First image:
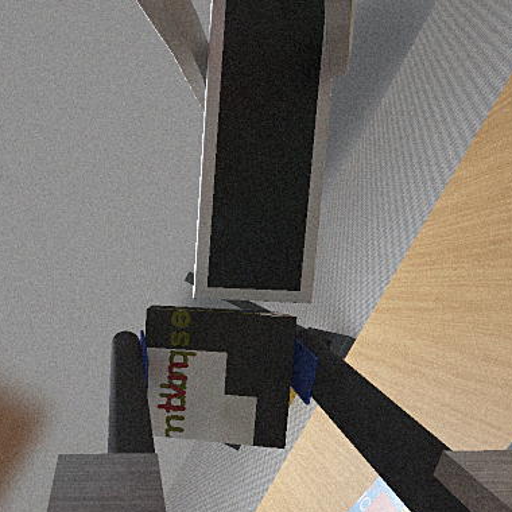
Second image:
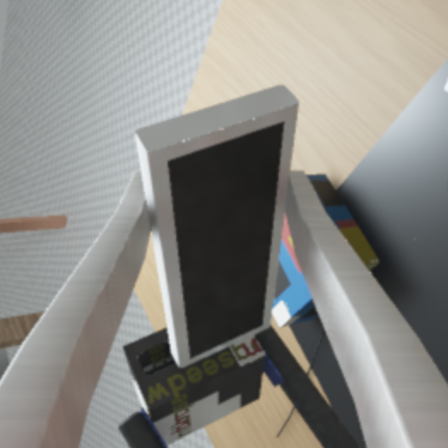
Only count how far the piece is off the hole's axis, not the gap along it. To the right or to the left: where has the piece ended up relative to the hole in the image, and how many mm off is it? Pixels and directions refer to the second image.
To the right, 15.8 mm

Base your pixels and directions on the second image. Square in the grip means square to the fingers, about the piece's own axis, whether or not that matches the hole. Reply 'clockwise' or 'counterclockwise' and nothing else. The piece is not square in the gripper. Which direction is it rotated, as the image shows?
counterclockwise

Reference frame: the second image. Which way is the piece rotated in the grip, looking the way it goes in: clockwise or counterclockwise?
counterclockwise
